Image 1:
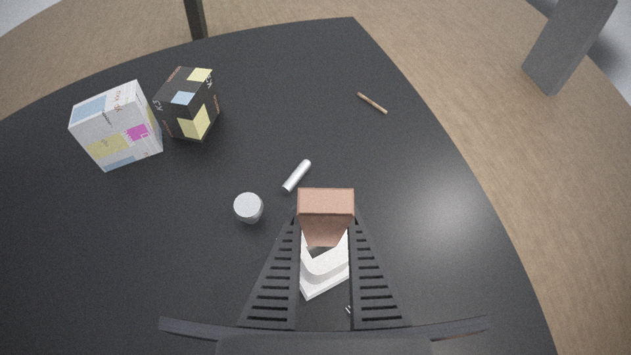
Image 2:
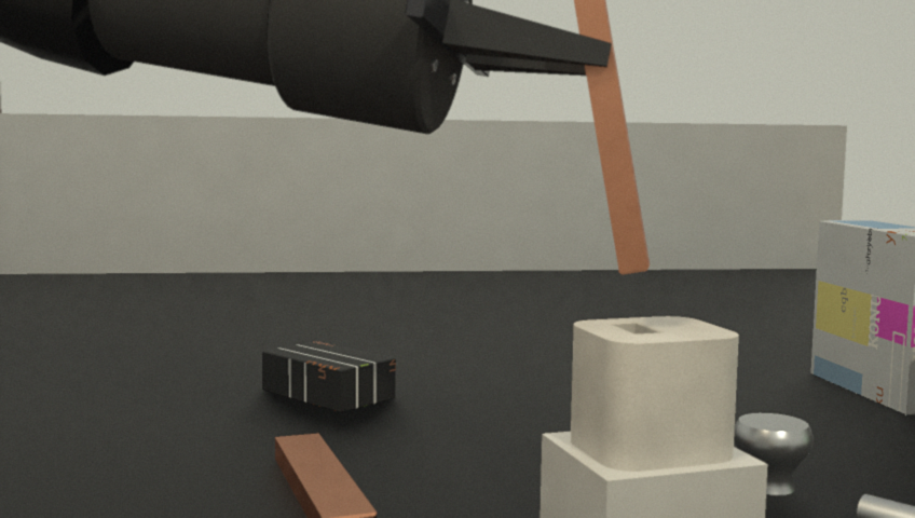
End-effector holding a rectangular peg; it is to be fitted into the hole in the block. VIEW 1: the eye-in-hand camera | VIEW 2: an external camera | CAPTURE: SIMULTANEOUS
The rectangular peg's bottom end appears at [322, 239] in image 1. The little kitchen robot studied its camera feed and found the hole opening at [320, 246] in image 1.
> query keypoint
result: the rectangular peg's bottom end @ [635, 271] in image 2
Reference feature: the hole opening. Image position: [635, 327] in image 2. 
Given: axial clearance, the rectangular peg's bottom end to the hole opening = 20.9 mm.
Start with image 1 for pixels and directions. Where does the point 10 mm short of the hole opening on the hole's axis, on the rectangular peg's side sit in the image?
[321, 242]
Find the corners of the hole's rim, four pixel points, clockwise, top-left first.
[305, 246], [328, 235], [335, 246], [312, 258]
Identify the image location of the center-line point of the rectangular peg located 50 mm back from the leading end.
[323, 227]
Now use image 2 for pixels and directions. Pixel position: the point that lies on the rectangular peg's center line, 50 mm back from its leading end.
[612, 136]
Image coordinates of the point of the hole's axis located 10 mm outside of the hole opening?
[636, 300]
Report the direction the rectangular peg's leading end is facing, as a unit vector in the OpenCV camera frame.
[0.17, 0.99, 0.01]
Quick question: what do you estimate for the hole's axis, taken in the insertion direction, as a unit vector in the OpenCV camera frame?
[-0.01, 0.99, 0.12]
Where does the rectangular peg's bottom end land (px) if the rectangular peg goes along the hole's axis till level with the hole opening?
[633, 327]
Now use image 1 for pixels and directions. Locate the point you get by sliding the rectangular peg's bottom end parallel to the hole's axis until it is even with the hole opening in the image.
[319, 247]
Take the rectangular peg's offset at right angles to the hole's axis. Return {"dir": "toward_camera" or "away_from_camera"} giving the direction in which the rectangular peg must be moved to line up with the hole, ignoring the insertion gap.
{"dir": "away_from_camera"}
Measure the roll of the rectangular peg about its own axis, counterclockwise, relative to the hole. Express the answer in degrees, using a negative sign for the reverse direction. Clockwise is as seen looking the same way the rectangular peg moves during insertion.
-30
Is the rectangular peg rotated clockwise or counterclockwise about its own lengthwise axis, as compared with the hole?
clockwise
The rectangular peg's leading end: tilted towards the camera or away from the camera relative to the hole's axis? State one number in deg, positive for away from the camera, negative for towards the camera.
12
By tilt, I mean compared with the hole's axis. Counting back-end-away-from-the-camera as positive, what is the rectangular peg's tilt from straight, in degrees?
-12 degrees
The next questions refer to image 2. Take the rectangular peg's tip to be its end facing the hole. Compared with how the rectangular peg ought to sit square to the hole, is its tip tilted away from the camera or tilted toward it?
Toward it
